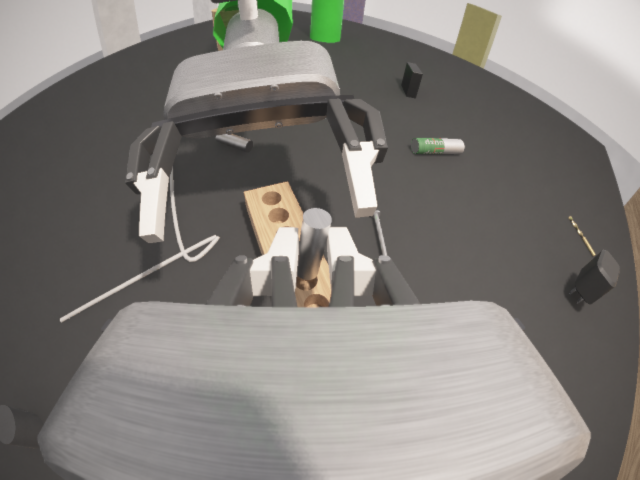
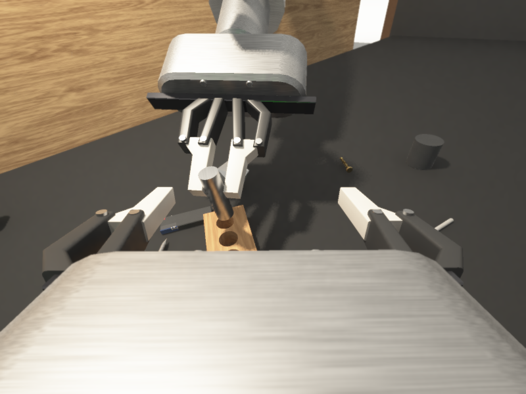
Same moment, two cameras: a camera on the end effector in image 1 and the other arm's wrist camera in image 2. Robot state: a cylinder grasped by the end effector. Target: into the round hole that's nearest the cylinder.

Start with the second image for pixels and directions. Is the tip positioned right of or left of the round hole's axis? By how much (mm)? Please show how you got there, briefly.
Tip at [225, 213], round hole at [228, 238]
Gap along the axis ≈ 22.1 mm
Pushed straight in, it lands at [230, 232]
Its miss has a component of 3.2 px right
Scale that way ≈ 1.25 px/mm
Offset = 3.2 / 1.25 = 2.6 mm
Final answer: 2.6 mm right
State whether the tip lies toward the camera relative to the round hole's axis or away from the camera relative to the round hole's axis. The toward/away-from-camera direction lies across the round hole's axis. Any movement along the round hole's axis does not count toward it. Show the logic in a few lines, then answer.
The second image: tip at [225, 213], round hole at [228, 238]
The first image: tip at [306, 270], round hole at [305, 279]
Let g be the gap along the axis, d the offset away from the second image's camera, and s the offset to the right in the second image
s ≈ 2.6 mm
In the second image it looks 18.5 mm out along the axis: 0.64 g + 0.77 d - 0.01 s = 18.5
In the first image it looks 5.2 mm out along the axis: 0.48 g - 0.78 d - 0.4 s = 5.2
Solving: g = 22.2 mm, d = 5.6 mm
Final answer: Away
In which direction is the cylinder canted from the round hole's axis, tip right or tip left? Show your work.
Tip at [225, 213]
30 mm back along its center line: [213, 185]
If it were straight, that would be at [217, 182]
The difference has a component of 4.5 px left
At about 1.52 px/mm, that's 4.5 / 1.52 = 3.0 mm
Its upper end leans asin(3.0 / 30) = 6° that way, so its tip points right
Final answer: Right
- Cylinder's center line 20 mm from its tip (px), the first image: [311, 247]
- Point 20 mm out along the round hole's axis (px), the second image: [223, 221]
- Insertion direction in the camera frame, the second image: [0.07, 0.74, 0.66]
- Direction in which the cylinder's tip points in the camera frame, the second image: [0.15, 0.69, 0.71]
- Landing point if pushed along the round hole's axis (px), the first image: [305, 288]
